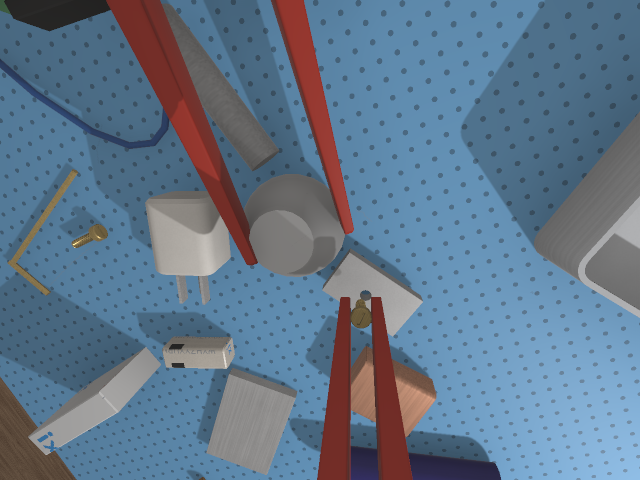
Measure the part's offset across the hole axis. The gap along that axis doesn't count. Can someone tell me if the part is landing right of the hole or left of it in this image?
It's landing left of it.
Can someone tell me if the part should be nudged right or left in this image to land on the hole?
It should be nudged right.
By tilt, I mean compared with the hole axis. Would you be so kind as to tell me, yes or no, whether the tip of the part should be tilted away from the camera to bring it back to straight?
No
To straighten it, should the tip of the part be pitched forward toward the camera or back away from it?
The tip should be pitched forward toward the camera.
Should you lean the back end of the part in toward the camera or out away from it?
away
